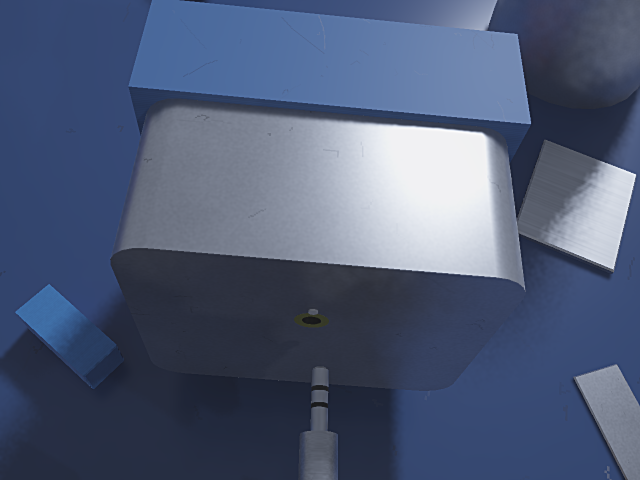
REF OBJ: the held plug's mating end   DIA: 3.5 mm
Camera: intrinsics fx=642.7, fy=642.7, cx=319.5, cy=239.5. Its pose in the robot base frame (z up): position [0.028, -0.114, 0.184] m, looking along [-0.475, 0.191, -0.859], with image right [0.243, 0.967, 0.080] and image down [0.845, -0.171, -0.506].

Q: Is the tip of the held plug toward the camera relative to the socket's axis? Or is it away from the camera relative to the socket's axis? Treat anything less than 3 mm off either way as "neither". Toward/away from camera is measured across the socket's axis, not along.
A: Away
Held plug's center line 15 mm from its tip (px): [318, 440]
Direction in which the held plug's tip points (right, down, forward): [0.02, -0.87, 0.50]

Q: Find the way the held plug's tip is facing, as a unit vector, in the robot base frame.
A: [-0.96, 0.26, 0.01]
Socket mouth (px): [311, 320]

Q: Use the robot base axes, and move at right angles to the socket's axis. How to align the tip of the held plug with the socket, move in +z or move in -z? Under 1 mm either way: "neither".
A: +z

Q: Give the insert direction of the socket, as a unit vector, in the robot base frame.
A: [-0.96, 0.29, 0.00]

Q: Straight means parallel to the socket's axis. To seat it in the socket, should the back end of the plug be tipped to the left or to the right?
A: left

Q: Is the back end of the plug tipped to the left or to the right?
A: right
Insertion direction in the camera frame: [0.05, -0.86, 0.51]
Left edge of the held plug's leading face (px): [314, 368]
